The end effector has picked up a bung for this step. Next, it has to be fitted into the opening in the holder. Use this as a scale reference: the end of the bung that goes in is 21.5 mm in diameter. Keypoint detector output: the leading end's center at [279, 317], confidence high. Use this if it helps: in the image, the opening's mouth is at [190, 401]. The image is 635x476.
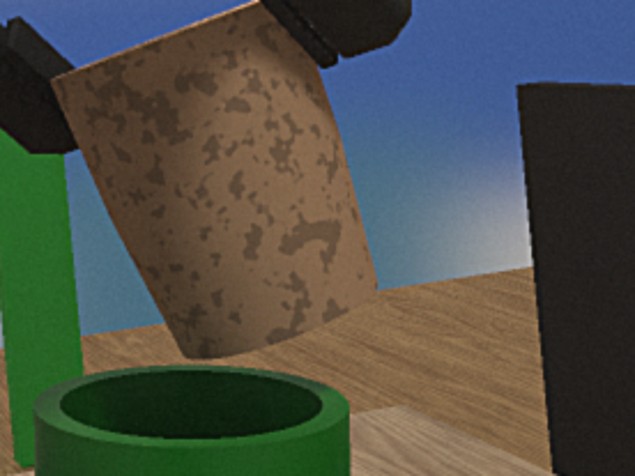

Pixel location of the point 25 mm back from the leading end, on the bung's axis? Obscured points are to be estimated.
[176, 51]
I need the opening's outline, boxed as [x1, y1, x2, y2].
[59, 370, 322, 439]
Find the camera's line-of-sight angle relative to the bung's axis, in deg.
78°
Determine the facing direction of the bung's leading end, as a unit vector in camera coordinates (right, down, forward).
[0.36, 0.93, -0.03]
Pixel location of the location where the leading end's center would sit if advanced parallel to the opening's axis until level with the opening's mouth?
[280, 390]
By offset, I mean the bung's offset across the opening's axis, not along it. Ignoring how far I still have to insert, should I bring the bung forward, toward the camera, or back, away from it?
I should bring it forward.
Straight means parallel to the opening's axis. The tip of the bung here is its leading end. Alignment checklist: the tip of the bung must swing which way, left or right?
left
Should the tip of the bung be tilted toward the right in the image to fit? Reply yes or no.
no
